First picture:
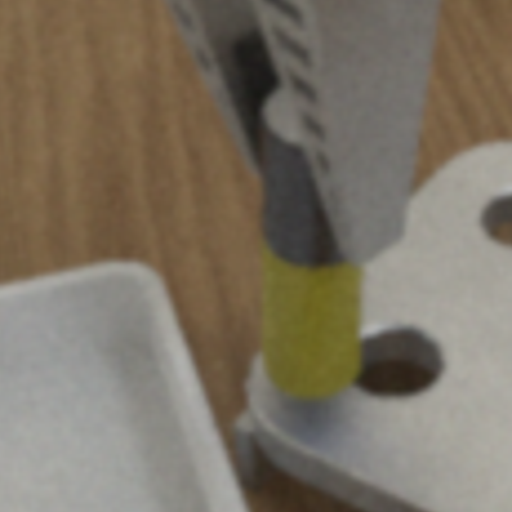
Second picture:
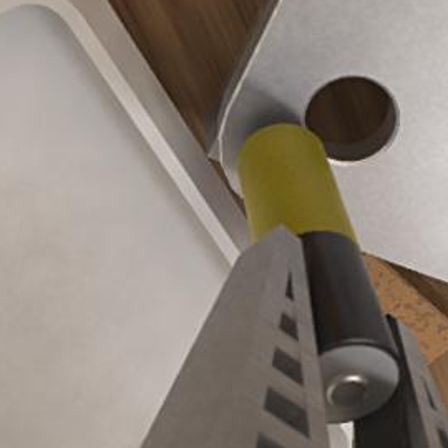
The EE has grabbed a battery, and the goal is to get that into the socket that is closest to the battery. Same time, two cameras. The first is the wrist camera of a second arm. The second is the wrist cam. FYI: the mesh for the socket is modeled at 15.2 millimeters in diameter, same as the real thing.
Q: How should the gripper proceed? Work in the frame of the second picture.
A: Tilt the battery's rear end 3 degrees to the left and 6 degrees toward the viewer, pivoting on its tip. Shift the battery 12 mm to the right and 2 mm toward the viewer. Then push it straight in.
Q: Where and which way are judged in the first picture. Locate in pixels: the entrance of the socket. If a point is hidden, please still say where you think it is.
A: [394, 360]
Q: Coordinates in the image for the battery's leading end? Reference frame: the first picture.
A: [311, 363]
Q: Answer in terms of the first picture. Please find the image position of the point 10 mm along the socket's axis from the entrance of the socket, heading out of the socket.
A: [393, 312]
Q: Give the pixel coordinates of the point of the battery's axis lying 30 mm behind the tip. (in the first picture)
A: [314, 222]
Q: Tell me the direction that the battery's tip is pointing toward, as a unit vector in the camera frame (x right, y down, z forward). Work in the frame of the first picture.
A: [-0.07, 0.66, 0.74]
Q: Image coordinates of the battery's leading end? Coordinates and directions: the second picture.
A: [281, 161]
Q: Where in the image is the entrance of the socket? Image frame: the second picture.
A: [351, 122]
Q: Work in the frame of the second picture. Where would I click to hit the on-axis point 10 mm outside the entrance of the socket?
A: [360, 150]
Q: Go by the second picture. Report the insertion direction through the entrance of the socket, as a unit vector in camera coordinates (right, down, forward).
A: [-0.20, -0.54, 0.82]
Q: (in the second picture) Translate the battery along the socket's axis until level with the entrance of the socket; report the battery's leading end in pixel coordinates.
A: [279, 152]
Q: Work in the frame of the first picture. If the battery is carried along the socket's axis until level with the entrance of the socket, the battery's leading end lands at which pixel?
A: [312, 378]
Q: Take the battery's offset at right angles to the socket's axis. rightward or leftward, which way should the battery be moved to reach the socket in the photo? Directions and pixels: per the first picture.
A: rightward
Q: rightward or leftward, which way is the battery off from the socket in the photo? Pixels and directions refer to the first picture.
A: leftward
